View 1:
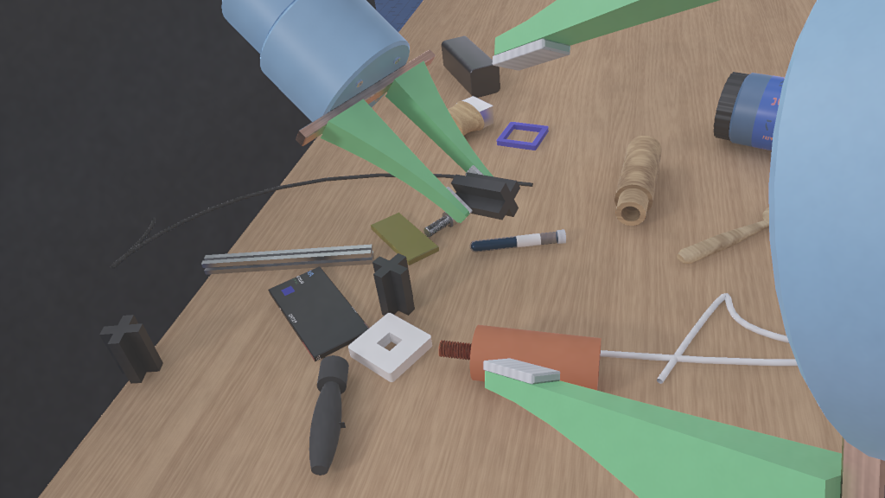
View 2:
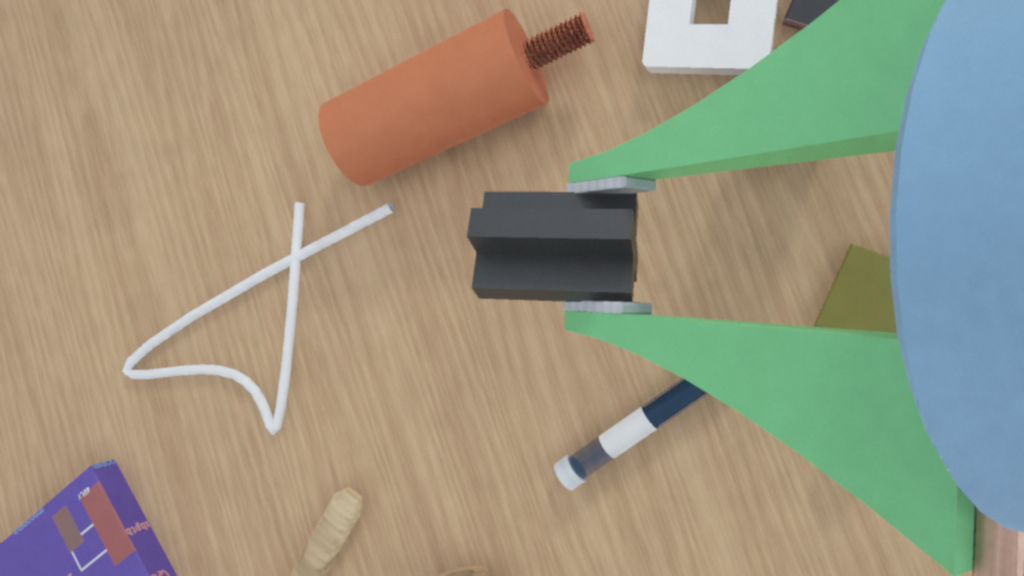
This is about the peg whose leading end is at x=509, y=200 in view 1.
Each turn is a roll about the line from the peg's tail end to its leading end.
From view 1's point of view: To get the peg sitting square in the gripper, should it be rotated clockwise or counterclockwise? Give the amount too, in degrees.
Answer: clockwise, 21 deg
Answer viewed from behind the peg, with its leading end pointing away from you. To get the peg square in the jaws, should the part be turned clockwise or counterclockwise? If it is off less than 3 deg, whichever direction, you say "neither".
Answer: counterclockwise
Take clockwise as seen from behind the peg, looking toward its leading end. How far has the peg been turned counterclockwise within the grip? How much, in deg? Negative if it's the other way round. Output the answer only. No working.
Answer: -21
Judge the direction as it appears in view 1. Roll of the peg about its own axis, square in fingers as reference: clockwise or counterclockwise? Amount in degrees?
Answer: counterclockwise, 21 deg
